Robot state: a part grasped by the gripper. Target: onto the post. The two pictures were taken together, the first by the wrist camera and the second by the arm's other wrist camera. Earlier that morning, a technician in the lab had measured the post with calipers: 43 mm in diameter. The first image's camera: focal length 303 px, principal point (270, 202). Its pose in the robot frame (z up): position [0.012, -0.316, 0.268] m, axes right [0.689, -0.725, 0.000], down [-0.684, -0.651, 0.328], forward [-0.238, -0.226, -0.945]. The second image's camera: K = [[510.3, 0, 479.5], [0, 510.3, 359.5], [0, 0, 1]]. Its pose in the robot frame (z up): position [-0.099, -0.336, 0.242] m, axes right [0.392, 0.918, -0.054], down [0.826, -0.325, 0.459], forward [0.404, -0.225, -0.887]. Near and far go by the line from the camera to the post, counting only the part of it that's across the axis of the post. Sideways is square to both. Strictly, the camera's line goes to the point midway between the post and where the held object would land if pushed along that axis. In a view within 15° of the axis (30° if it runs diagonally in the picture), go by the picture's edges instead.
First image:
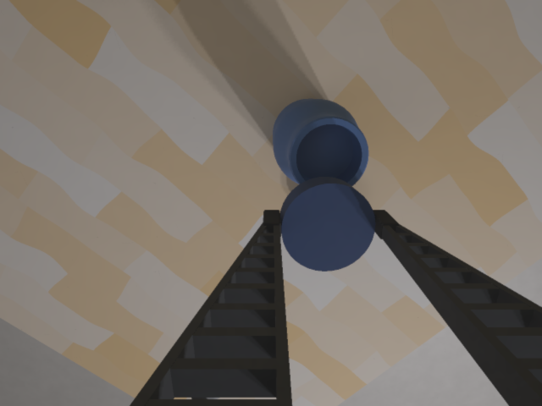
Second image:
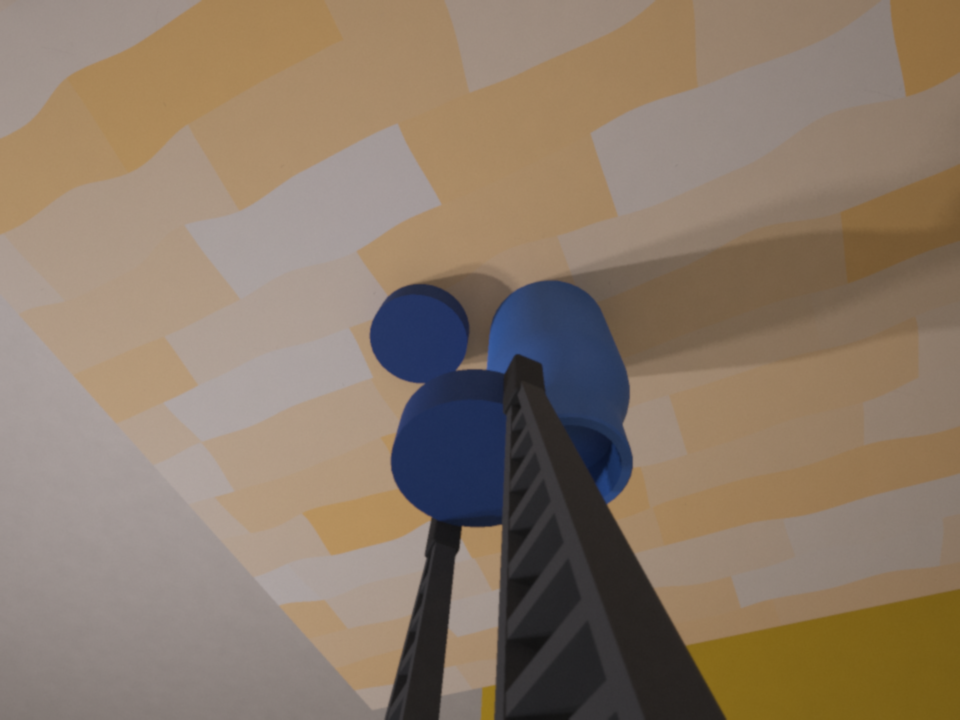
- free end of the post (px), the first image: (329, 157)
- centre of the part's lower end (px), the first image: (322, 218)
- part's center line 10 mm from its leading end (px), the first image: (326, 225)
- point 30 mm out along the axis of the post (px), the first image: (341, 170)
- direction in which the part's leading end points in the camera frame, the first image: [-0.04, -0.29, 0.96]
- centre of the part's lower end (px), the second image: (476, 433)
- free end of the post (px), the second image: (567, 469)
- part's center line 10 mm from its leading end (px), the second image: (475, 455)
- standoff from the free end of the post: 3 mm
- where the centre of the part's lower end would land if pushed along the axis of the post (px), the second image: (477, 427)
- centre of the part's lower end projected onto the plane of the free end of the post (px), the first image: (321, 216)
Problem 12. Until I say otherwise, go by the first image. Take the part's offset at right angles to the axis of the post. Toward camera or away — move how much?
27 mm toward the camera.
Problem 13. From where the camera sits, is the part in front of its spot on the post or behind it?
behind
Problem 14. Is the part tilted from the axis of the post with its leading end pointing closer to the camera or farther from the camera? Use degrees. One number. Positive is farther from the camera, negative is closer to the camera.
1
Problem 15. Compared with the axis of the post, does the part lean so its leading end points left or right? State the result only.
left
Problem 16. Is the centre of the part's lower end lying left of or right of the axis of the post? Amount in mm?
20 mm left
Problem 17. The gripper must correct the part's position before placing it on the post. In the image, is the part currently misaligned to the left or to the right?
To the left
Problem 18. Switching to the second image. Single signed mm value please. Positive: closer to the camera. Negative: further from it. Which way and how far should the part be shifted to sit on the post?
-17
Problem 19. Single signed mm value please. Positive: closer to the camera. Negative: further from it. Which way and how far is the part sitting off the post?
17
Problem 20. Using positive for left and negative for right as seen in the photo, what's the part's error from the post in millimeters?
+29 mm
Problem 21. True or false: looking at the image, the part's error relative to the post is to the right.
False
